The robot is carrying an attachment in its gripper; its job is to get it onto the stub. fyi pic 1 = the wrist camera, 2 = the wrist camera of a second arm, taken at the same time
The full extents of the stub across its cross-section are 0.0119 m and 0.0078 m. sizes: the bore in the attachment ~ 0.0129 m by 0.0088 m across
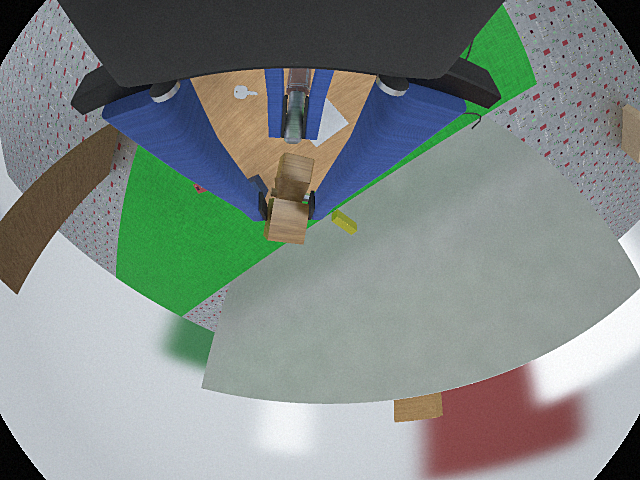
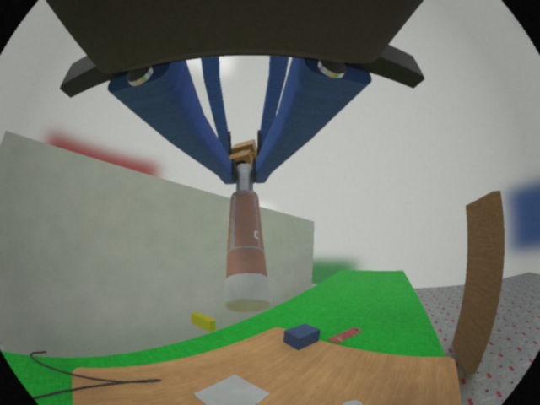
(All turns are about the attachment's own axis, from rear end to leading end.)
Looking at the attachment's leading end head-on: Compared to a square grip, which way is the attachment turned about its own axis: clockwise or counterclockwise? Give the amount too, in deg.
14.5° counterclockwise

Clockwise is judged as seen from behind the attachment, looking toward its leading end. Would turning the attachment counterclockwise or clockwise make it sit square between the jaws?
Counterclockwise

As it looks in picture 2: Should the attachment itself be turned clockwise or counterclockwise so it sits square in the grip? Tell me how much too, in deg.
14.5° clockwise
